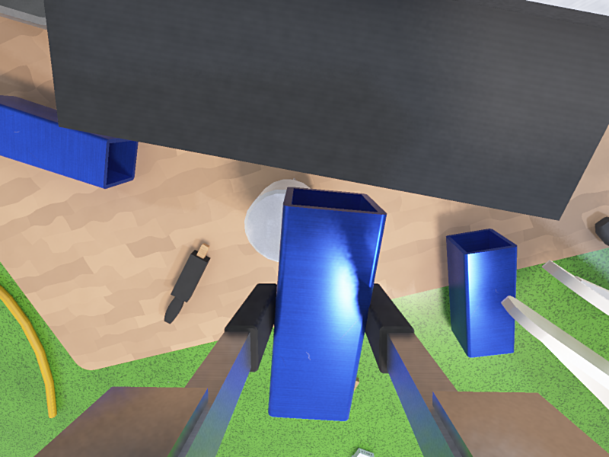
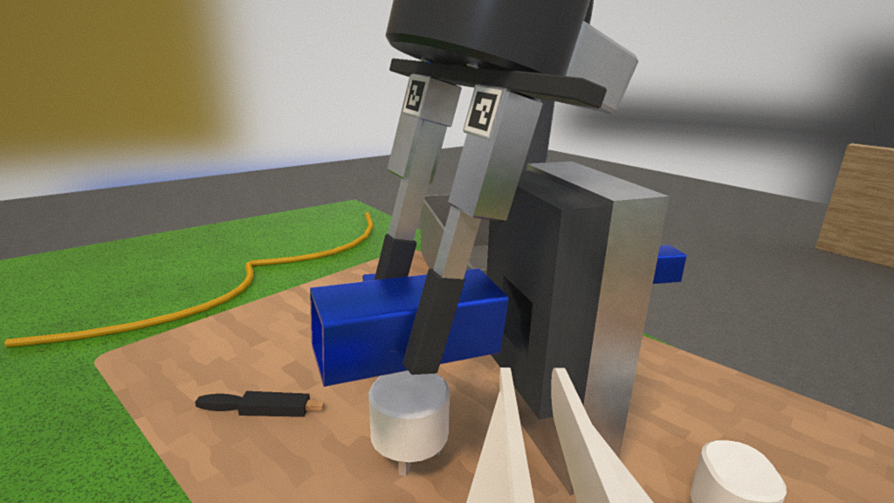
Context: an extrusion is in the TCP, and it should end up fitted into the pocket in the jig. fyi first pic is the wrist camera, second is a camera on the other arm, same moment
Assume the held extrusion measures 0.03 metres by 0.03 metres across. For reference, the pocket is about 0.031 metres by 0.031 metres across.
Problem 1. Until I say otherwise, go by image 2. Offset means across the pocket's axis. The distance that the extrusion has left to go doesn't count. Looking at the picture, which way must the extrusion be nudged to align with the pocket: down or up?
Down
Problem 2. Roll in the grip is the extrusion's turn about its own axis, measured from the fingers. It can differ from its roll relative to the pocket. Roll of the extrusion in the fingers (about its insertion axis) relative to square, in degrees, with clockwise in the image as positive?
2.7°
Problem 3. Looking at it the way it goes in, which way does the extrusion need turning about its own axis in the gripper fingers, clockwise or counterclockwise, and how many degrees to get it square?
2.7° counterclockwise
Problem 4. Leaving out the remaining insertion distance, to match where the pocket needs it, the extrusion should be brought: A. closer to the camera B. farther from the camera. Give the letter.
B
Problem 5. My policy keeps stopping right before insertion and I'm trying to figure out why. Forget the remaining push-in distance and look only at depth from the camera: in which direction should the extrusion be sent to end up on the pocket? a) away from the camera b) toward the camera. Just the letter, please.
a
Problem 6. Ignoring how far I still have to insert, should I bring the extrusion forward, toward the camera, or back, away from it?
I should bring it back.
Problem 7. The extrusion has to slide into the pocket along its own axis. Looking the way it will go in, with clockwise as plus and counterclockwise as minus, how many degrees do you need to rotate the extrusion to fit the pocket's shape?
-3.8°
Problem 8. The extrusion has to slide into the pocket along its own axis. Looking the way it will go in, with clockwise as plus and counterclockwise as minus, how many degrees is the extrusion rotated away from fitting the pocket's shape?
+3.8°
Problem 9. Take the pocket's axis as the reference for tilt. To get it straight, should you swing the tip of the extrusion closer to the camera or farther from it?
closer
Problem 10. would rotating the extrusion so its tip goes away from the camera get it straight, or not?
no
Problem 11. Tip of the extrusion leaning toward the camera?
No
